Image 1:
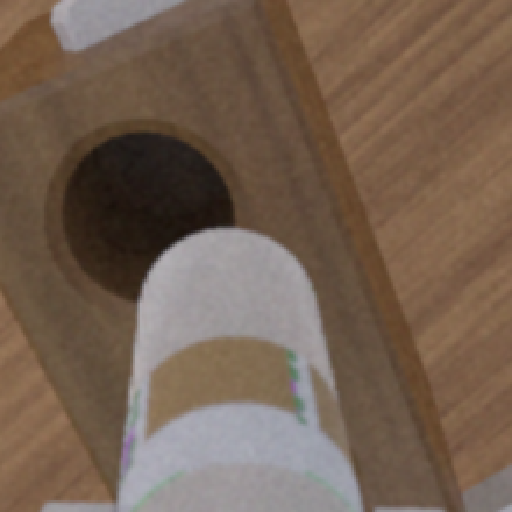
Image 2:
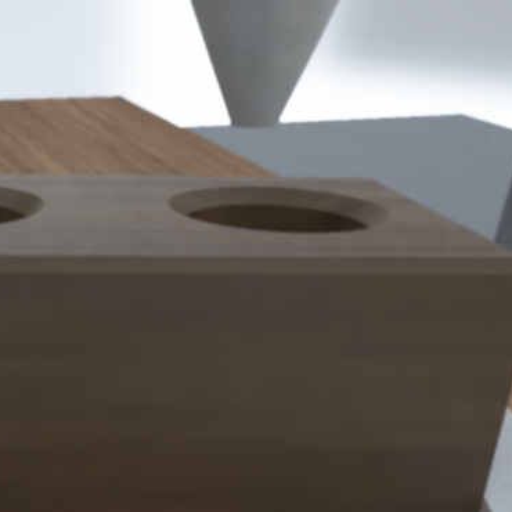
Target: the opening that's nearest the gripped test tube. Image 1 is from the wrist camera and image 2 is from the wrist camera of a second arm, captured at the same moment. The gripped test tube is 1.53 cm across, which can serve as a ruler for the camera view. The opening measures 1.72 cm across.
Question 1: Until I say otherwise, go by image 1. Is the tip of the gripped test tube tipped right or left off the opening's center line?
left
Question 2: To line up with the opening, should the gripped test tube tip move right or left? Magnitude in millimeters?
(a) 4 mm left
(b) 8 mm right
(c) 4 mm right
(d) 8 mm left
d
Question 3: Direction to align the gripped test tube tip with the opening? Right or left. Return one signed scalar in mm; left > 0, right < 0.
8
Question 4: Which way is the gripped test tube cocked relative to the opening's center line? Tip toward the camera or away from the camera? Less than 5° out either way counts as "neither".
neither
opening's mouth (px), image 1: (148, 225)
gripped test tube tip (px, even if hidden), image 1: (225, 266)
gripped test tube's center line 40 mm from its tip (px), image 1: (236, 448)
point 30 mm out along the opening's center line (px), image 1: (123, 330)
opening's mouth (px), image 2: (276, 206)
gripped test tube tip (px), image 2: (253, 124)
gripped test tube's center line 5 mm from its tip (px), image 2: (258, 57)
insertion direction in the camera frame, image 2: [-0.02, 0.90, 0.43]
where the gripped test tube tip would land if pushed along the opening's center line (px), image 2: (244, 222)
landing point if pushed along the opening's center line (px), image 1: (227, 242)
